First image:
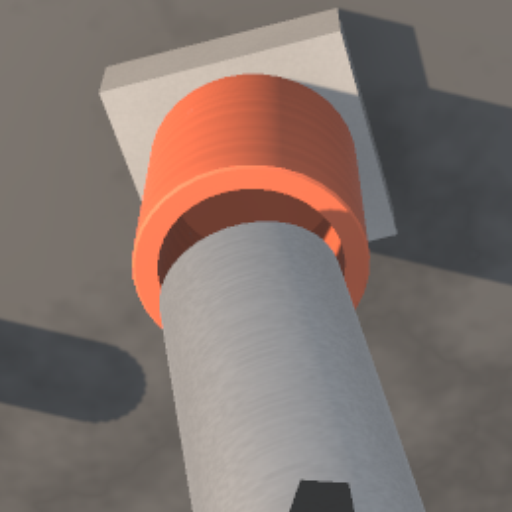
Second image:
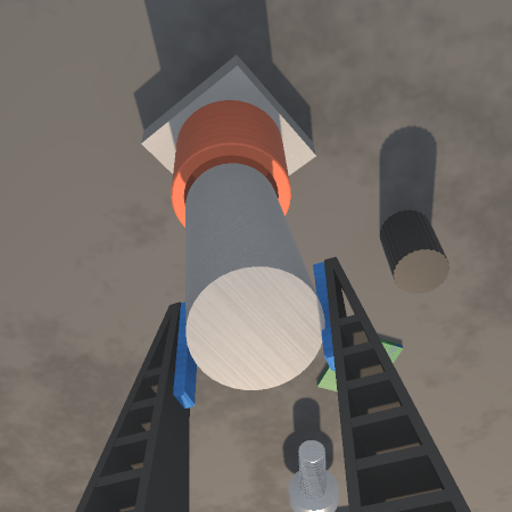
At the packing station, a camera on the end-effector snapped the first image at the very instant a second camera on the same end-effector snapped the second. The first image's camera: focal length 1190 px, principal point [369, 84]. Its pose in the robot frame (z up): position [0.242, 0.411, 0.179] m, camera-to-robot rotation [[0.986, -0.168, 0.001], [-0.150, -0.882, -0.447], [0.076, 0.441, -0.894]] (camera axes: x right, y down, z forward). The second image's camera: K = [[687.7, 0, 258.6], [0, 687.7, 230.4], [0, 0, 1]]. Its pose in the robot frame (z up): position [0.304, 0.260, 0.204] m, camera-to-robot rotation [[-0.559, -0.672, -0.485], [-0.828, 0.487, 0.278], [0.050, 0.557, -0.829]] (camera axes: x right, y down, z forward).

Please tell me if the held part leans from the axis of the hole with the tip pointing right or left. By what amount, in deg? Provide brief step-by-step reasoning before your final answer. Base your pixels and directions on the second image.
Tip at [231, 207]
50 mm back along its center line: [247, 285]
If it were straight, that would be at [235, 331]
The difference has a component of 12.8 px right
At about 4.77 px/mm, that's 12.8 / 4.77 = 2.7 mm
Its back end leans asin(2.7 / 50) = 3° that way, so its tip points left
Final answer: 3 degrees left

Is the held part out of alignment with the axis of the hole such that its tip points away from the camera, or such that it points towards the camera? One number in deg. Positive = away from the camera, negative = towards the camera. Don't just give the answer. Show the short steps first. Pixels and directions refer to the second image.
If it were straight, the held part would be seen about 32° from end-on
It's seen about 19° from end-on
Its back end leans 32 - 19 = 13° towards the camera, so its tip points away from the camera
Final answer: 13

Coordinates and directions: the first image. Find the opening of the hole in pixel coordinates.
[251, 269]

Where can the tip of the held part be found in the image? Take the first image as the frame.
[251, 292]

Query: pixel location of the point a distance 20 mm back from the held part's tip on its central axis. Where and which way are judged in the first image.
[279, 403]

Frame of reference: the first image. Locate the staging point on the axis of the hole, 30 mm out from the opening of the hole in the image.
[248, 414]

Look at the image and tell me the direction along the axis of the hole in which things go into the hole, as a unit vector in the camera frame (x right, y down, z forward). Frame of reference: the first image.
[-0.08, -0.44, 0.89]

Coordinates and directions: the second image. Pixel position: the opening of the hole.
[231, 197]

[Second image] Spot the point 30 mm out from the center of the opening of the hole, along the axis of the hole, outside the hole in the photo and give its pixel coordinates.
[233, 260]

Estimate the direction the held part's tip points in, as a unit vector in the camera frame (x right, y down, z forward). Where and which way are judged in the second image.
[-0.10, -0.35, 0.93]

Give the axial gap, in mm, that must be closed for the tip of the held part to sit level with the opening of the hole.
5.5 mm

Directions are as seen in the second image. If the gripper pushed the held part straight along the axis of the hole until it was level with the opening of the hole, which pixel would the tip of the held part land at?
[231, 197]

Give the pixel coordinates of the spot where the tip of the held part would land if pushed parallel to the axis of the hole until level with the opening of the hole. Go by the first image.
[251, 269]
